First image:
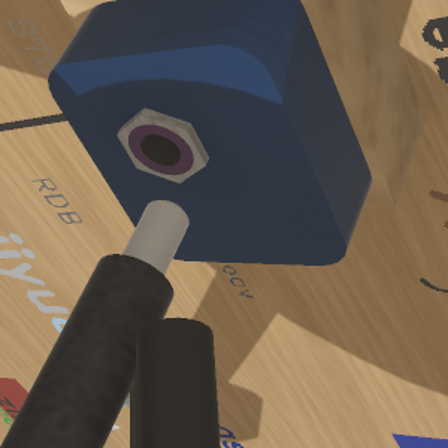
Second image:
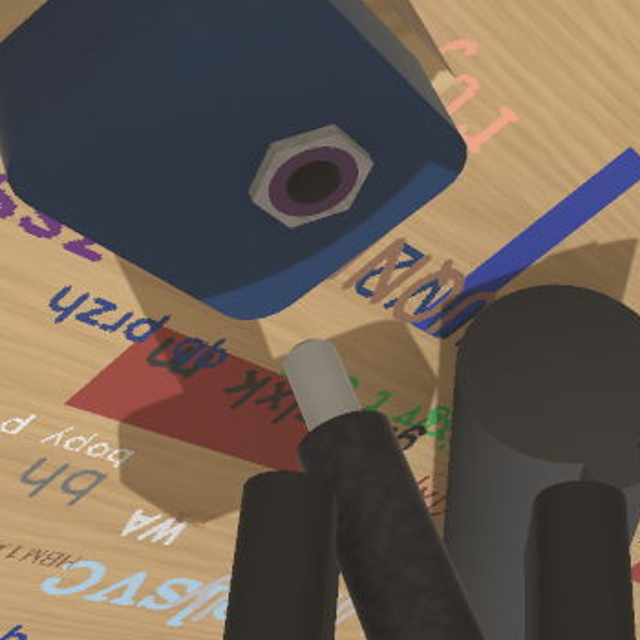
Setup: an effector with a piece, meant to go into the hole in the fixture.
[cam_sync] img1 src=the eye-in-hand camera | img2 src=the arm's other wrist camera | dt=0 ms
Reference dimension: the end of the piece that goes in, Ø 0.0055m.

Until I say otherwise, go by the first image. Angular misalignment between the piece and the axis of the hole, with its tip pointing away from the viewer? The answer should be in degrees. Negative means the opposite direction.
1
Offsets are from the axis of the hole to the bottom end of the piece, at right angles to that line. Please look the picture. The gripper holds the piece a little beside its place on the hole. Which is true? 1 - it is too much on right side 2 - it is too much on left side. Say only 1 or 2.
1
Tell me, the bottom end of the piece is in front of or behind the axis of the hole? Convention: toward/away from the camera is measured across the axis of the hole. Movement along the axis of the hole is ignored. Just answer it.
in front
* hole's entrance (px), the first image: (160, 150)
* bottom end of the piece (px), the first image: (170, 211)
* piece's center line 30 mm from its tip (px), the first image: (65, 420)
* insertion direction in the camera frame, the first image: [0.43, -0.75, 0.51]
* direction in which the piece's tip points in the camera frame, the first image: [0.43, -0.74, 0.52]
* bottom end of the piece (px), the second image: (307, 351)
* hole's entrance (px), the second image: (313, 182)
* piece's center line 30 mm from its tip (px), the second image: (416, 616)
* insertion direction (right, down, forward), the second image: [-0.38, -0.77, 0.51]
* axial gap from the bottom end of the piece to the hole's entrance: 14.3 mm
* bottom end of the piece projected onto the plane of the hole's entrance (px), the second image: (263, 248)
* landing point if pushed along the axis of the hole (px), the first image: (211, 129)
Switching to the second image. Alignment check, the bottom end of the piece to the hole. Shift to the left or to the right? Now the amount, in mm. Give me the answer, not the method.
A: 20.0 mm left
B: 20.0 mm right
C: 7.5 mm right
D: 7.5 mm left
C
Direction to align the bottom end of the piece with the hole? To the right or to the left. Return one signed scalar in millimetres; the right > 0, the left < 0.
7.5
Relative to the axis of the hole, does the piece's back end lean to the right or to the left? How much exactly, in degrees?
0 degrees
